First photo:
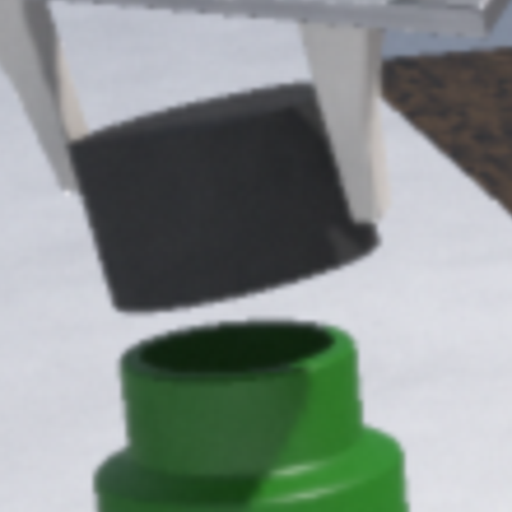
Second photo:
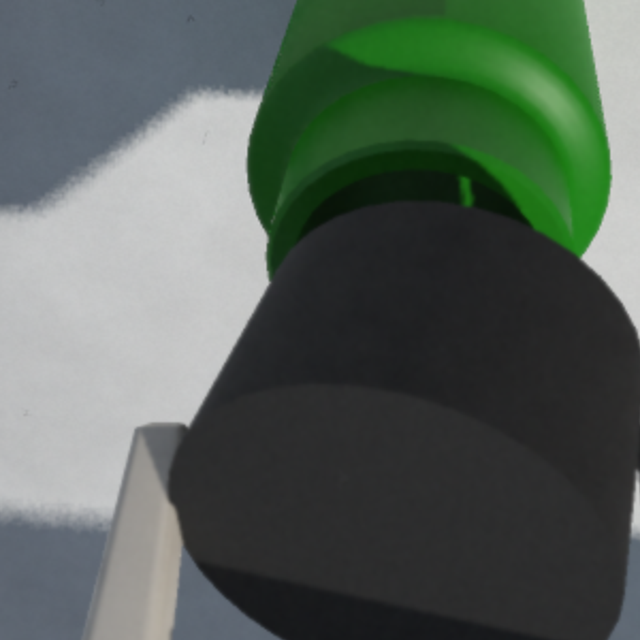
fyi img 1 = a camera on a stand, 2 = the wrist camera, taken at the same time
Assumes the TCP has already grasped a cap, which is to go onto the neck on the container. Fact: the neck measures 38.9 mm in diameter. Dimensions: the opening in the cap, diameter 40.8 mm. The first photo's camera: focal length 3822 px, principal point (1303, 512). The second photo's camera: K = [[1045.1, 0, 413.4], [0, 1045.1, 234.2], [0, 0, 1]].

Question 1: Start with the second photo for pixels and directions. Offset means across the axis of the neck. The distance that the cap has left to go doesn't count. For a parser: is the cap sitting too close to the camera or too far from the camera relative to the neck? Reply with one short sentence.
It is too far from the camera.
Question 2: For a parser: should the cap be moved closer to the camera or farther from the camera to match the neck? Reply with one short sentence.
It should be moved closer to the camera.
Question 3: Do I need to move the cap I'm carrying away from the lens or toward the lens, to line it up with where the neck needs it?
I need to move it toward the lens.
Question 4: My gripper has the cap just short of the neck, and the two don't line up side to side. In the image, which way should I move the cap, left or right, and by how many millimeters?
Left, 4.2 mm
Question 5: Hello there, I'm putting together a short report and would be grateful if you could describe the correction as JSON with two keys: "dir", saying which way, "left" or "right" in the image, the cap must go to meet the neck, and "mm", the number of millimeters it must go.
{"dir": "left", "mm": 4.2}
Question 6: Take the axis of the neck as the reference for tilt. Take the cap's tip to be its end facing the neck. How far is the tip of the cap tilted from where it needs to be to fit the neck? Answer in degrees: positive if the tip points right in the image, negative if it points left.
+11°
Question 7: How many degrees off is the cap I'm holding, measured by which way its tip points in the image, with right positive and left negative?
11°
